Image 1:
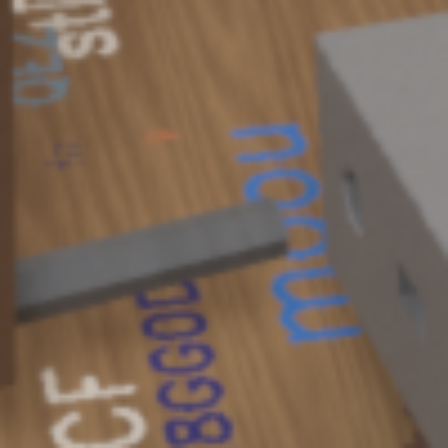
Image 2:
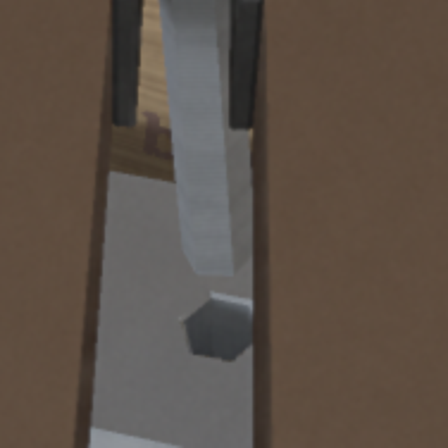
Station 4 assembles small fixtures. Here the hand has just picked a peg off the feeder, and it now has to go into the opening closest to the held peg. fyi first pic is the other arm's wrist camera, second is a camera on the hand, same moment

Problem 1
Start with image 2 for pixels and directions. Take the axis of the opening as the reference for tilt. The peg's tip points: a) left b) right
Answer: b

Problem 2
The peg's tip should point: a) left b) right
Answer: a

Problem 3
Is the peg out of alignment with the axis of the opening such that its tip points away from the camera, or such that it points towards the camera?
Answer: towards

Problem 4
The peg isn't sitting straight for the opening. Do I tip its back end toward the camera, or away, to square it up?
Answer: Toward

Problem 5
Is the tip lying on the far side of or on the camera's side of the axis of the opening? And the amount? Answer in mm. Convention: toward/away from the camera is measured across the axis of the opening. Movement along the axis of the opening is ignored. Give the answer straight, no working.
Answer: far side, 2 mm
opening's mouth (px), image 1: (352, 199)
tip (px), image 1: (279, 226)
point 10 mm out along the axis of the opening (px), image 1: (275, 214)
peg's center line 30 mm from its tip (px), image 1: (42, 286)
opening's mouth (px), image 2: (221, 326)
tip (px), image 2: (218, 250)
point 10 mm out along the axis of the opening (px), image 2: (220, 260)
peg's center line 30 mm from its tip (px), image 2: (200, 13)
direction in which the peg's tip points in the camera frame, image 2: [0.04, 0.84, 0.54]
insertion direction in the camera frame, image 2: [0.00, 0.82, 0.57]
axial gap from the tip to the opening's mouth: 10 mm
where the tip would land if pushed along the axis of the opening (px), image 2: (220, 314)
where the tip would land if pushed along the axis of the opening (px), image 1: (354, 211)

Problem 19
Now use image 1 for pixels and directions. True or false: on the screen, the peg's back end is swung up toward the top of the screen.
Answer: False

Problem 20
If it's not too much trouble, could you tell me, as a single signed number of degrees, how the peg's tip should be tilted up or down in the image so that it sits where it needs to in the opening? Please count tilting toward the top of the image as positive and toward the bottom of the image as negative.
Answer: -3°

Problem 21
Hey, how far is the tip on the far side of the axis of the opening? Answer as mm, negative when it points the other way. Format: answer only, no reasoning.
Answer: 0
